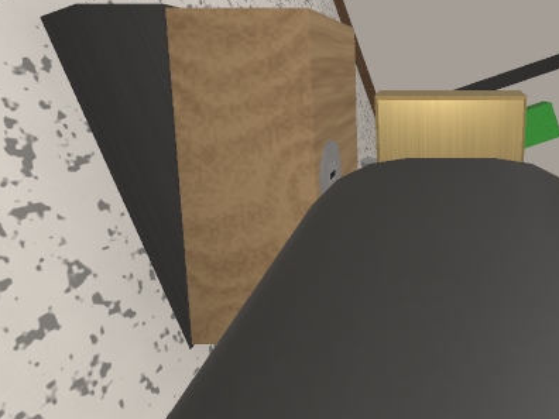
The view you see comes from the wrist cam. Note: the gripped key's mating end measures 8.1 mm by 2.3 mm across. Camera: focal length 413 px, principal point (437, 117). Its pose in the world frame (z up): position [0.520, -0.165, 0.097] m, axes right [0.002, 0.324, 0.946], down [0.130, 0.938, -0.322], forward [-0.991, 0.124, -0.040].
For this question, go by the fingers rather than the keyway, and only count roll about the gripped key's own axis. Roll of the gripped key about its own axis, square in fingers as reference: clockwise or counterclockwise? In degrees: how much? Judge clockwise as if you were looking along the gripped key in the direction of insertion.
Hard to tell from this view: probably between 26° clockwise and 10° counterclockwise. I'd look again from closer, or from another side.

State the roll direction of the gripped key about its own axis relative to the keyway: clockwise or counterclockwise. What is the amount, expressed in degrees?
Unclear from this view: somewhere between 0° and 37° counterclockwise. I'd look again from closer, or from another side.

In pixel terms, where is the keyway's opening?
(332, 174)

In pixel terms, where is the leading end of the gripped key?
(360, 162)

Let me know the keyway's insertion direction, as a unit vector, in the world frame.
[0.00, -0.32, -0.95]

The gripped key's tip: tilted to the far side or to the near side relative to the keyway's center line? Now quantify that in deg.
0°

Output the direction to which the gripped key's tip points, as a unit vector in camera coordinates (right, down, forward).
[-1.00, 0.00, 0.00]

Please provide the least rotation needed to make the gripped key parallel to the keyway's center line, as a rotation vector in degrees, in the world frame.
[0, 0, 0]

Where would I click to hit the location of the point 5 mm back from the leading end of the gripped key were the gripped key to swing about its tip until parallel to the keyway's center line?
(372, 162)

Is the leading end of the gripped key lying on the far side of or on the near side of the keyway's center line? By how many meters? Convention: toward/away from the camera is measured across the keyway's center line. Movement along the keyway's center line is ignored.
Unclear from this view: somewhere between 0.0010 m to the far side and 0.0110 m to the far side. A closer look or another angle would help.

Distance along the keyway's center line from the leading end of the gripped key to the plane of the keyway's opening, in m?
0.0114 m

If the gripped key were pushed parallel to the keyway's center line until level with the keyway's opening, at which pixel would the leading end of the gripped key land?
(335, 162)
